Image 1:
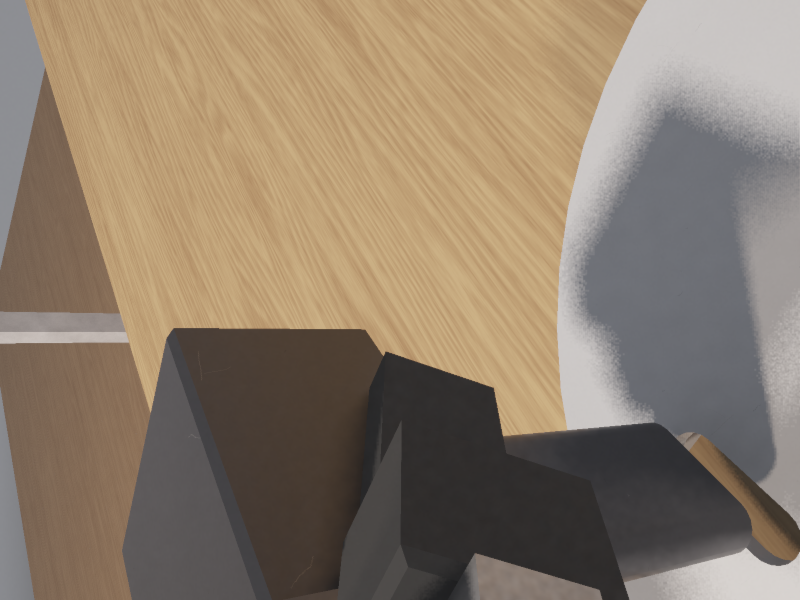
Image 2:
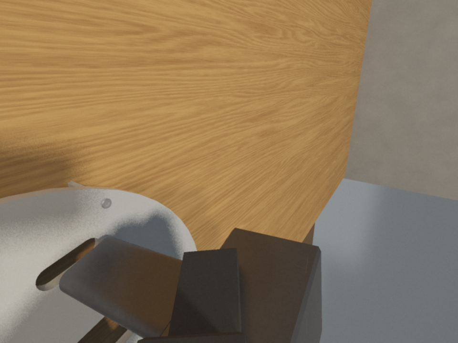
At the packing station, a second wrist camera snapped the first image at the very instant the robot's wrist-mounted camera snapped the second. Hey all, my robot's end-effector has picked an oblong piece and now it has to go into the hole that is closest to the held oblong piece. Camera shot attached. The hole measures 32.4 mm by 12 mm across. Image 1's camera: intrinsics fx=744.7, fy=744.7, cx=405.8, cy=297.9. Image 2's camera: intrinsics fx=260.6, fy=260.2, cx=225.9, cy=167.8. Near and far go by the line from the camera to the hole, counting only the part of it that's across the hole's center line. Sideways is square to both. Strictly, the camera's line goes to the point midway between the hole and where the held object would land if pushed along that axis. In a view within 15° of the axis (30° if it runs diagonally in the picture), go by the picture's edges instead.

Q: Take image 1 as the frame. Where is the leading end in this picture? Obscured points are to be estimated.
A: (691,484)
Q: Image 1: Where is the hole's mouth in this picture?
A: (730,495)
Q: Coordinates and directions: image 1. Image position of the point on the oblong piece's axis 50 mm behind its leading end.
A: (501,515)
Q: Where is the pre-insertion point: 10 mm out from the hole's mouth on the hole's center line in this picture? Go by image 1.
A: (704,502)
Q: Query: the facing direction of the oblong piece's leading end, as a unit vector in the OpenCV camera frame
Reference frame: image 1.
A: [0.84, 0.03, 0.54]
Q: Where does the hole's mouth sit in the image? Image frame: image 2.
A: (71,262)
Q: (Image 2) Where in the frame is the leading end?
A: (89,262)
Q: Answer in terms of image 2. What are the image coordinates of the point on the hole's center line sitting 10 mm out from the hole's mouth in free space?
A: (82,270)
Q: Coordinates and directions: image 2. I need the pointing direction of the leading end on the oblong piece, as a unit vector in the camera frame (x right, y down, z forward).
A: [-0.87, -0.09, 0.49]
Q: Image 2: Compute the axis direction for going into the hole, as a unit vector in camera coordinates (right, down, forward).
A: [-0.83, -0.19, 0.53]
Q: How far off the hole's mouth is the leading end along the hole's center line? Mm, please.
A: 8.3 mm
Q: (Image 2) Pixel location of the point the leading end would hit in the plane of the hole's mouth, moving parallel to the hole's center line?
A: (80,256)
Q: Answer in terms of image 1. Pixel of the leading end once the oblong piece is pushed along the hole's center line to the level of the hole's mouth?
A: (712,479)
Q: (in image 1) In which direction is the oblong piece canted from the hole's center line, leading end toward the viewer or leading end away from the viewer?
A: Toward
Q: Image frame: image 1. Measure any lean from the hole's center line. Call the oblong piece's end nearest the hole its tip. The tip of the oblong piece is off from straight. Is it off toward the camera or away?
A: toward
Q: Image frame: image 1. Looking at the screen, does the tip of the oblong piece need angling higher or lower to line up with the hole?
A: Higher
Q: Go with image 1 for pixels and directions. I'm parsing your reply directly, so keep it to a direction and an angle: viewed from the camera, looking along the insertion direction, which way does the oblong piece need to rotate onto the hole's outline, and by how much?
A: clockwise 2°
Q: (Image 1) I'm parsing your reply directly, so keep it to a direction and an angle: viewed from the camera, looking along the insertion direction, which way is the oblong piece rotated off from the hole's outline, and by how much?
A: counterclockwise 2°
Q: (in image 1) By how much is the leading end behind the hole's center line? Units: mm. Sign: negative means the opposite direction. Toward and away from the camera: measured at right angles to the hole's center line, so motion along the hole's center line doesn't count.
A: 2.5
